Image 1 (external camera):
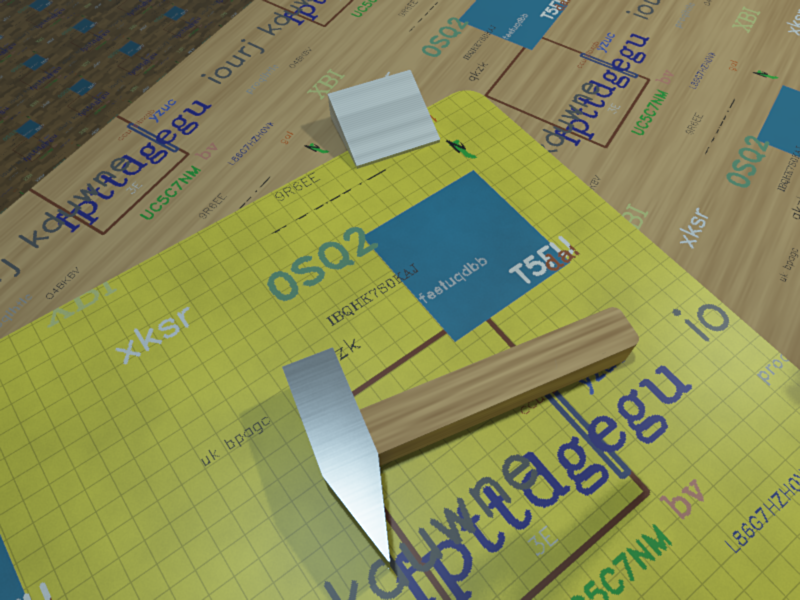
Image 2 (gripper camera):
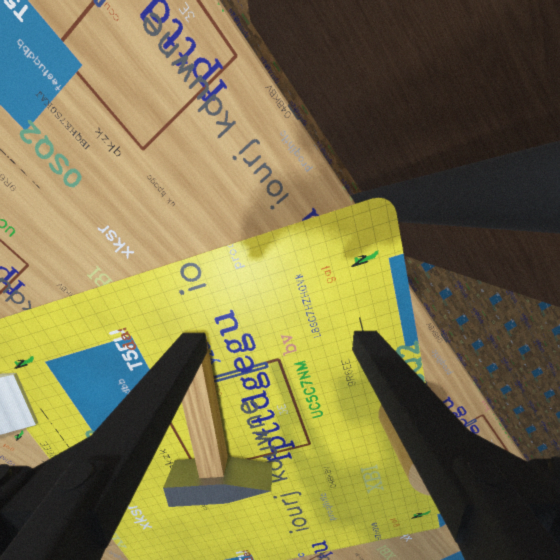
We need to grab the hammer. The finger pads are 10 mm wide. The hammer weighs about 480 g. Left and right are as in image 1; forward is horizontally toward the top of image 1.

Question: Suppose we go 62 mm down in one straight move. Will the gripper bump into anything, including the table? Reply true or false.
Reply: false
